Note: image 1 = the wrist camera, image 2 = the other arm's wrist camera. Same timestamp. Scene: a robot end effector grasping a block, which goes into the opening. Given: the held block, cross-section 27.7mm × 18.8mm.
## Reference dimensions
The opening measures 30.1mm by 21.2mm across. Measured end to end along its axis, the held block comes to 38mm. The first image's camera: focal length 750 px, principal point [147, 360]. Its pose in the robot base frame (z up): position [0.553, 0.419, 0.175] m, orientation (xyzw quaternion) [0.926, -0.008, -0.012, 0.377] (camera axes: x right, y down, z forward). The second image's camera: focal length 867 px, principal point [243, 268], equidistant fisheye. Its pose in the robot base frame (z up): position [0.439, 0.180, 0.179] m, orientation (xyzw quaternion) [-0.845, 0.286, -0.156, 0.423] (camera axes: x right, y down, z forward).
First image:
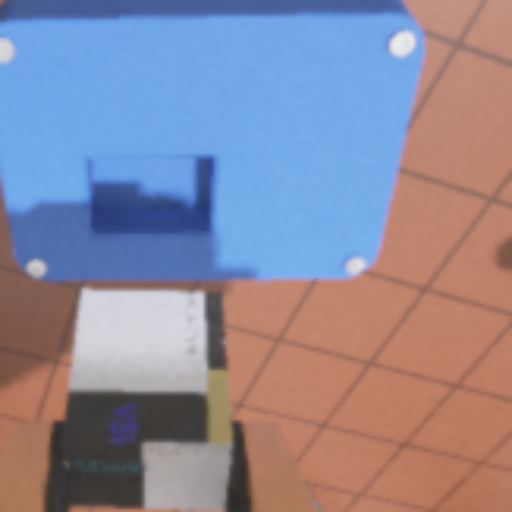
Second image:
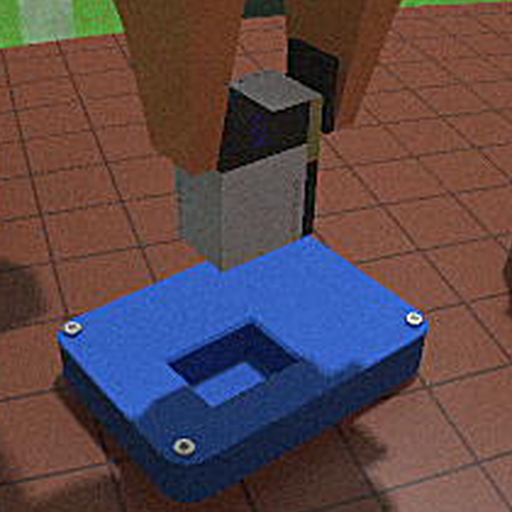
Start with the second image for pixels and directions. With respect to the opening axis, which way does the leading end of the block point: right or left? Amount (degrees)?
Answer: 0°
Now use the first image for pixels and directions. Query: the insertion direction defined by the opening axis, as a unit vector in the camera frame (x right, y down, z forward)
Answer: [0.02, -0.70, 0.72]
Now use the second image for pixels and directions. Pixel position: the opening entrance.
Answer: [233, 359]
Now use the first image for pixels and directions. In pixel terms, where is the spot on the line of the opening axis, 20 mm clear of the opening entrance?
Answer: [149, 248]
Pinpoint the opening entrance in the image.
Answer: [150, 199]
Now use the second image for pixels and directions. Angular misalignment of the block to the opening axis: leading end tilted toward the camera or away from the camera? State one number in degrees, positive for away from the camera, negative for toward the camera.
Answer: 1
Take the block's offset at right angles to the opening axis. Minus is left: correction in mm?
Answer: -2 mm
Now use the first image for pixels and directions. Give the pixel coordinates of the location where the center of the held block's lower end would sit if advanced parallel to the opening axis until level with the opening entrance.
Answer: [154, 209]
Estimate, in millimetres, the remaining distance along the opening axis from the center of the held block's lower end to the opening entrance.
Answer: 43 mm
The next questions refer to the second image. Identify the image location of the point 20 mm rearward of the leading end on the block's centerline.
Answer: [247, 164]
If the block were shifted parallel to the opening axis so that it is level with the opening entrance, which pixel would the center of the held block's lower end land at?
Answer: [241, 363]
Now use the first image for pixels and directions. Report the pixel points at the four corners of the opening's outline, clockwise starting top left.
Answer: [85, 160], [213, 159], [210, 235], [92, 236]
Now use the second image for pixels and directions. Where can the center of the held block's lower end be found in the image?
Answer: [245, 234]
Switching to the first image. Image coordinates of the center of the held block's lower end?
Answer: [152, 326]
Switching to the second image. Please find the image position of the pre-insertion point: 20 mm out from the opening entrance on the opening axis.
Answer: [234, 303]
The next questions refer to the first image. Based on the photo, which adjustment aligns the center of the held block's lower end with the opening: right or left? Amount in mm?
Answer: 1 mm left
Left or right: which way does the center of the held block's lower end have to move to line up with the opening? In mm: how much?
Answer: 1 mm left
